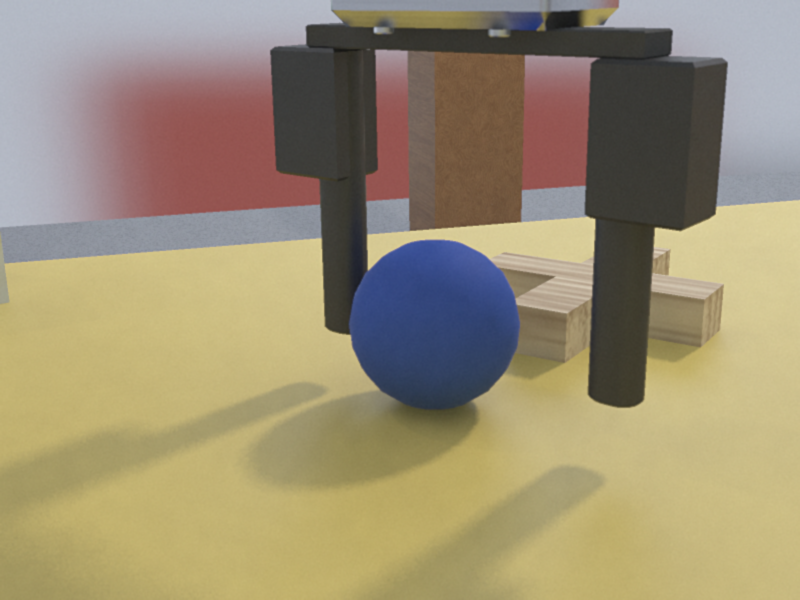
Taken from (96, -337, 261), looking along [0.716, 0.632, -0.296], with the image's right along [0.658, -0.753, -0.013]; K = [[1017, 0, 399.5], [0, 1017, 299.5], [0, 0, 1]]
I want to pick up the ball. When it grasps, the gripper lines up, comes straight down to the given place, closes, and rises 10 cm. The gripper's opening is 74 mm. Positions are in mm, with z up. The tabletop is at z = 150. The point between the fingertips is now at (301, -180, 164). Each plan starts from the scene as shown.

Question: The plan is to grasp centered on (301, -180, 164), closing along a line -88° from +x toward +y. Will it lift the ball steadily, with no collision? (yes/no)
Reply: yes

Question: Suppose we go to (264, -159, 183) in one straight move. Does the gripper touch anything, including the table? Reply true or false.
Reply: false

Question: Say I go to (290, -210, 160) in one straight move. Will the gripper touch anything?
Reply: Yes

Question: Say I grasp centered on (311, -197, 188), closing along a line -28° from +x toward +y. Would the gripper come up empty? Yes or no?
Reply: Yes

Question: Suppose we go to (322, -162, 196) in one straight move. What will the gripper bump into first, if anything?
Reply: Nothing

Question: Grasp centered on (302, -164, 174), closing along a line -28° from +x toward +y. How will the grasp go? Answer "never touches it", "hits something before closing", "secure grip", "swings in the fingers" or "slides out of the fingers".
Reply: secure grip

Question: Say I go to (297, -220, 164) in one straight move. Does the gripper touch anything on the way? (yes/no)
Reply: yes

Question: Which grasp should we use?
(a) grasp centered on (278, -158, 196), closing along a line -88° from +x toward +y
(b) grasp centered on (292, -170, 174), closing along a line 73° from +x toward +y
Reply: (b)

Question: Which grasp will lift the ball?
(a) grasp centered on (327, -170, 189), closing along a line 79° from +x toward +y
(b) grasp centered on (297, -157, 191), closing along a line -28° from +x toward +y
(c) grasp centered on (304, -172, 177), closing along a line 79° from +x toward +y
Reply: (c)

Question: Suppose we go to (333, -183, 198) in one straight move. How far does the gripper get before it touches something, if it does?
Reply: All the way
